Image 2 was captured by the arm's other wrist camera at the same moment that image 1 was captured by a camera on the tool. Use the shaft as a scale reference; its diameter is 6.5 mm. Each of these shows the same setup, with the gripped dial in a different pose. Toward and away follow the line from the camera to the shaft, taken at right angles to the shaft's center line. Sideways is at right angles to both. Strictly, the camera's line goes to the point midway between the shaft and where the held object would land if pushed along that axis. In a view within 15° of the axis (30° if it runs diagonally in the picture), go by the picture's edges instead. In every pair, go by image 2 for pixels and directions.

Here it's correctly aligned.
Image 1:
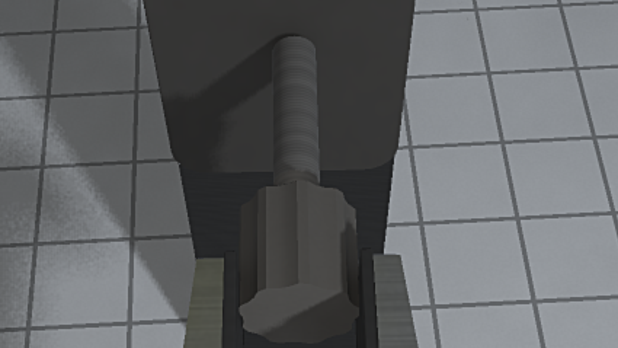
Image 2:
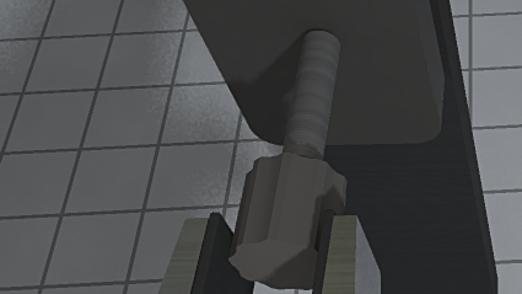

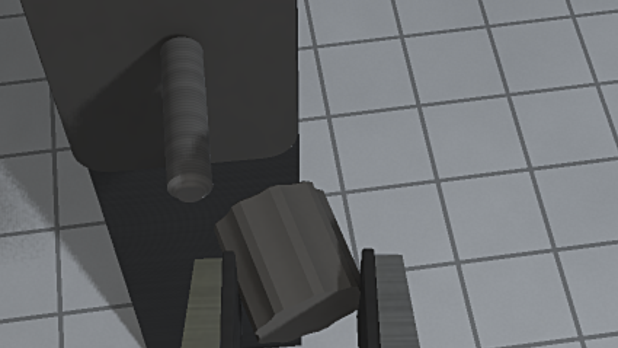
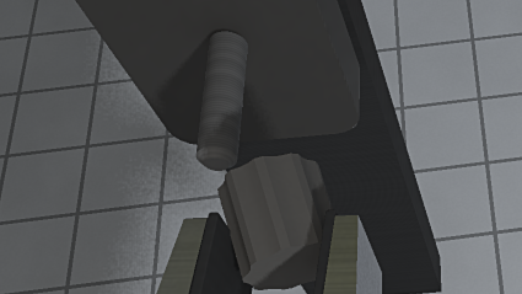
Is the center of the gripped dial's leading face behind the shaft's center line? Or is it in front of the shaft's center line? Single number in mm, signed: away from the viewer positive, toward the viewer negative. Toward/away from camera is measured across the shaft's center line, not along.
-8

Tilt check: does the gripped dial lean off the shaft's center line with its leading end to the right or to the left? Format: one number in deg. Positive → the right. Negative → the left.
-17.6

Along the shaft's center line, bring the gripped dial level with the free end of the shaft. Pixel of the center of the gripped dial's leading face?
(271, 144)

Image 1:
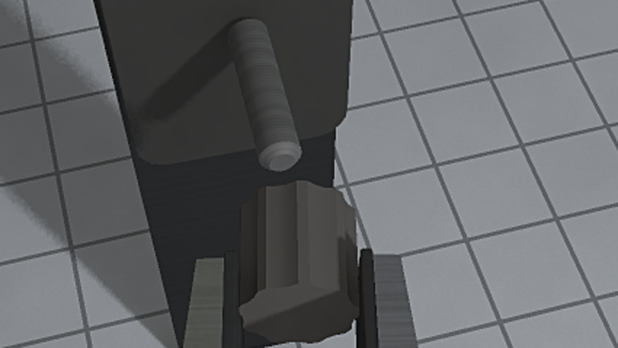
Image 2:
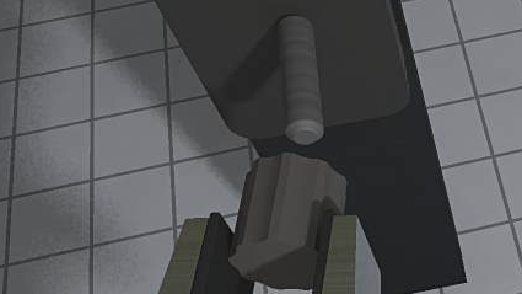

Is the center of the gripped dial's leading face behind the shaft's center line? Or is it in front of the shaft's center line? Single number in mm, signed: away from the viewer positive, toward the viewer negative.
-5

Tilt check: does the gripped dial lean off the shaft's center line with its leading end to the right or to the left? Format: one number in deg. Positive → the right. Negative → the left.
11.7

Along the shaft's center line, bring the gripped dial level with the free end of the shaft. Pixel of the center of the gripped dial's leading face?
(292, 118)

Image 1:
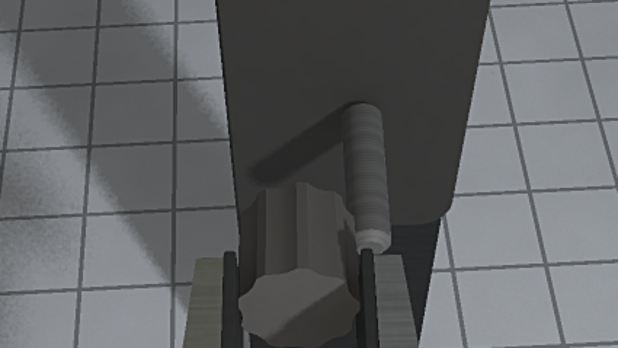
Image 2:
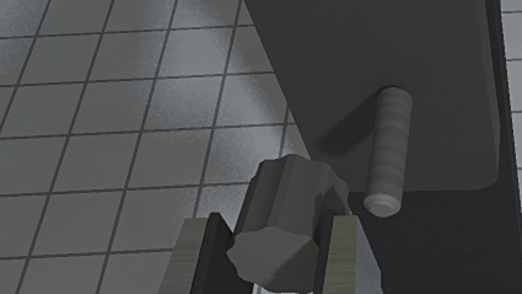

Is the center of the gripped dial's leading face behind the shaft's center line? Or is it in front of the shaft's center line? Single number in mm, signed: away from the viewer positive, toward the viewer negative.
-7

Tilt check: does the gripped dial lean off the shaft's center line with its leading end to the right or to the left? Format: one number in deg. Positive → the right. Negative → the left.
2.8

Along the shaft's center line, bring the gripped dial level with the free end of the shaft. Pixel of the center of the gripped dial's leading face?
(303, 174)
